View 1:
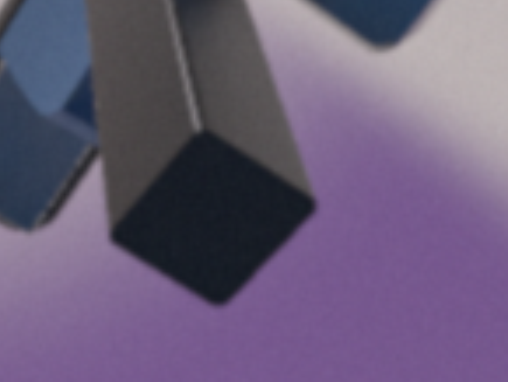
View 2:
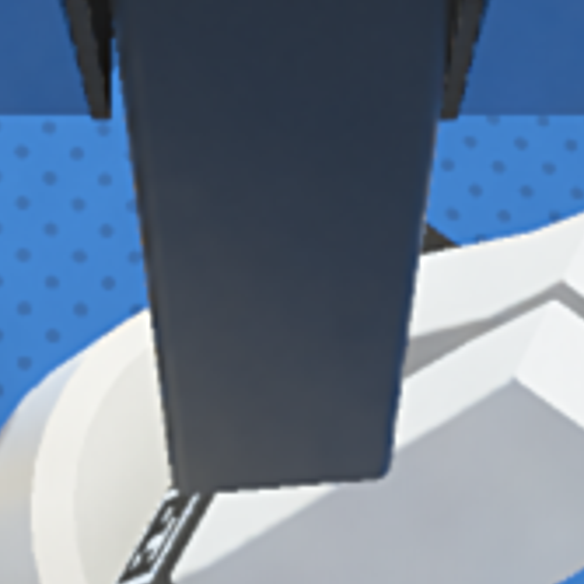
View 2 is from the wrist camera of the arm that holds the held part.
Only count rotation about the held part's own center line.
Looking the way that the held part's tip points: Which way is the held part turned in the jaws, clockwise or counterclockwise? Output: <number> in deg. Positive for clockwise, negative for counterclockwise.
-5

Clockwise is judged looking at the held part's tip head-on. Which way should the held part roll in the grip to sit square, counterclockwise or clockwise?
Counterclockwise

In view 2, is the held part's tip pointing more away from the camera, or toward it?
Away
